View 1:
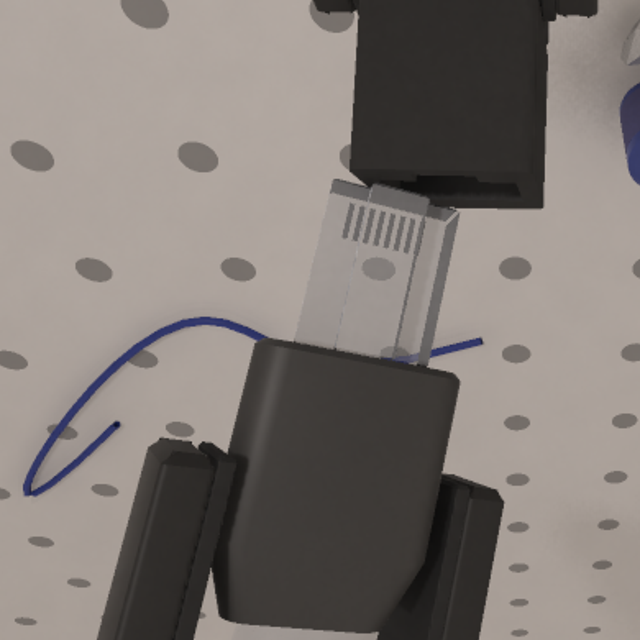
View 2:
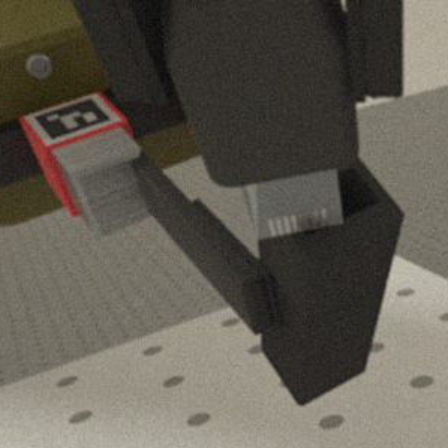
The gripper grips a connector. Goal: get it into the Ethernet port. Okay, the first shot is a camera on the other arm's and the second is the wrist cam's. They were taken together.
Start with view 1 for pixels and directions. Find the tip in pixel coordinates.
x=393, y=201
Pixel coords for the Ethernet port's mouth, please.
x=454, y=191
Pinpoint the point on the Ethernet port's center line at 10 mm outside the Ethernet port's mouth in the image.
x=450, y=296
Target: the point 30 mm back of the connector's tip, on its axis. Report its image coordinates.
x=321, y=524
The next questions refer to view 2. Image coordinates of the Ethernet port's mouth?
x=330, y=200
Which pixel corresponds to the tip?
x=296, y=212
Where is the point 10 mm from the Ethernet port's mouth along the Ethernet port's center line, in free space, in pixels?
x=336, y=149
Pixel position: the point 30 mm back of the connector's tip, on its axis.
x=255, y=27
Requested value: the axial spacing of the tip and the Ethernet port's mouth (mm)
1.0 mm
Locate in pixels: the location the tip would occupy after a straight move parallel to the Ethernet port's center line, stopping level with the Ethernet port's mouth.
x=296, y=217
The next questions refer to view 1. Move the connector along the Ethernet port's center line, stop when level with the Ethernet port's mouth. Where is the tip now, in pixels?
x=394, y=190
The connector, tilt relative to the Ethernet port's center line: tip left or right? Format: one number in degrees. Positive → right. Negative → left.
9
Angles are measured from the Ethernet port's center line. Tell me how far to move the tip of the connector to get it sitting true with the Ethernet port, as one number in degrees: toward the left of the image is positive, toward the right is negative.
9°
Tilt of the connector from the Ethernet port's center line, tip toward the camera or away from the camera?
Away
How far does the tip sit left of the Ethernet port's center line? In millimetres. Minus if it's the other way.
5.6
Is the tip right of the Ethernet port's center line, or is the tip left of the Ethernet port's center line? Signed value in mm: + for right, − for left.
-5.6
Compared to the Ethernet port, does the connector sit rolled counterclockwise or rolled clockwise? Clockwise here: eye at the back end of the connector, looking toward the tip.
Clockwise
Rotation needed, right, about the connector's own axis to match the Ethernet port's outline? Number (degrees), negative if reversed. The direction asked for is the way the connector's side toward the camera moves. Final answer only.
-22
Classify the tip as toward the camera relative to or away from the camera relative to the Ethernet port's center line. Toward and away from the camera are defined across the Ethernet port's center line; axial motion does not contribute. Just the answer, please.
Away
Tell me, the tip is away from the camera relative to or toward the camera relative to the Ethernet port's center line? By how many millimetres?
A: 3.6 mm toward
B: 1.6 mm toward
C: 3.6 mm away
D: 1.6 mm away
D
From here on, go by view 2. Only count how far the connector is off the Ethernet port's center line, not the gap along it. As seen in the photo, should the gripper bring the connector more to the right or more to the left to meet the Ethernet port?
It should bring it more to the right.
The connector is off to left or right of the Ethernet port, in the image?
Left
